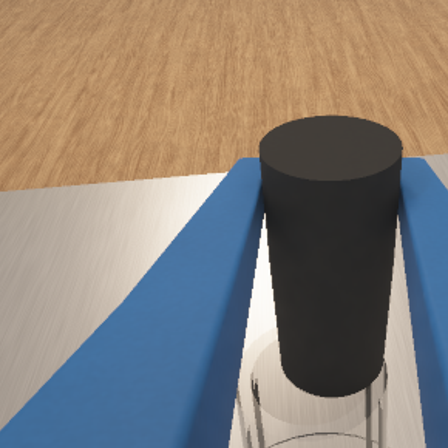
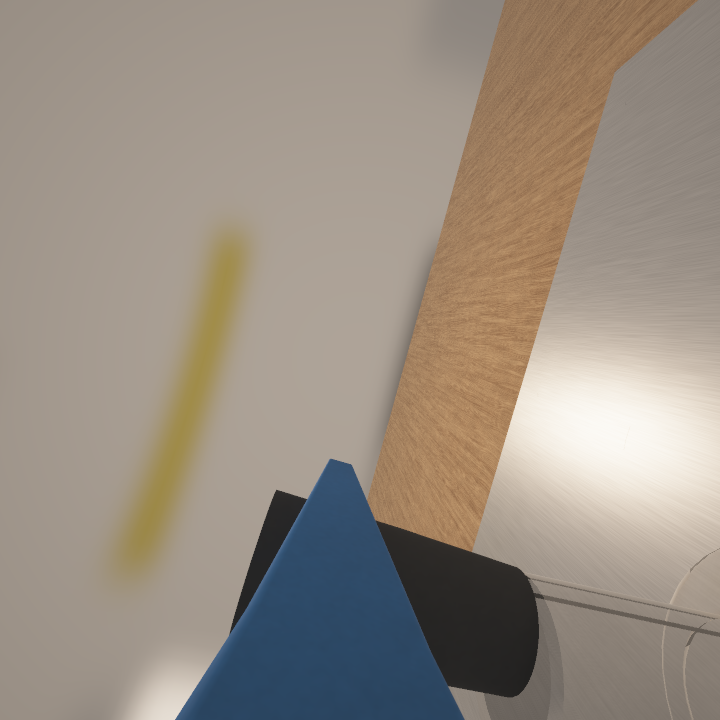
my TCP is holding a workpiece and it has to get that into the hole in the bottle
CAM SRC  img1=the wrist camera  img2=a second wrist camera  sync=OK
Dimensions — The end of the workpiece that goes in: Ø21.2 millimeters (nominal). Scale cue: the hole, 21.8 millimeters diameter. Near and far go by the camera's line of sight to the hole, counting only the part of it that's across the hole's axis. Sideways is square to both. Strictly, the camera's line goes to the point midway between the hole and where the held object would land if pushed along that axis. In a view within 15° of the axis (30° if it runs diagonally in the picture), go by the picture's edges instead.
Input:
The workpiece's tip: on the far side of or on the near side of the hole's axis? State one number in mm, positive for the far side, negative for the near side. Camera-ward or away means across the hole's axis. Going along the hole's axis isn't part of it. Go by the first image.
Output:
2.9

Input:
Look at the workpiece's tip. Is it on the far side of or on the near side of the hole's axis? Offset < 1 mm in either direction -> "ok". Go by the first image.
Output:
far side

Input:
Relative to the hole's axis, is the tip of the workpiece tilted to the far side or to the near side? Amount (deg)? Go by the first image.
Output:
near side, 2°

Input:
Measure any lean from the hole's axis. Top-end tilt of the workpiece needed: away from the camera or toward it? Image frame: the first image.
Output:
The top end needs tilting 2° toward the camera.

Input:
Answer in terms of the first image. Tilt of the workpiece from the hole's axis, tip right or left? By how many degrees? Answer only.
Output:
left, 2°

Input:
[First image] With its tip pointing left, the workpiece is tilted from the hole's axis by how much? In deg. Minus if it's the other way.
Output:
2

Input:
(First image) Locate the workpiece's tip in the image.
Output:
[332, 356]

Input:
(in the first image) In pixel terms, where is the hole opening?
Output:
[311, 373]

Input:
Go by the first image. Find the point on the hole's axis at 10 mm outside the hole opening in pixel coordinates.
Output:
[308, 332]

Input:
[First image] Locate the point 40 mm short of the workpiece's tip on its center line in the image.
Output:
[331, 166]

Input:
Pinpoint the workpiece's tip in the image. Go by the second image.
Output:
[507, 626]

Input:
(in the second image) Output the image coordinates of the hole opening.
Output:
[510, 663]

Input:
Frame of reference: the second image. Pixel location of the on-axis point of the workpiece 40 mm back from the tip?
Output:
[277, 565]

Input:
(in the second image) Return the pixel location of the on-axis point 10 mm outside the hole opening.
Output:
[453, 651]

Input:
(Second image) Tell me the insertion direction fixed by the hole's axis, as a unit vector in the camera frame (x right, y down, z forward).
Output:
[0.96, 0.25, 0.10]

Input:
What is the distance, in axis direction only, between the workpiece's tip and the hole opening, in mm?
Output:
0.6 mm

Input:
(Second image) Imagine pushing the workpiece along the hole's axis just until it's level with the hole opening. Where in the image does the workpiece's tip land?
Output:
[511, 627]

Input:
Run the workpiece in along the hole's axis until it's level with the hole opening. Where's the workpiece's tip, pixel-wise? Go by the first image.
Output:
[332, 358]
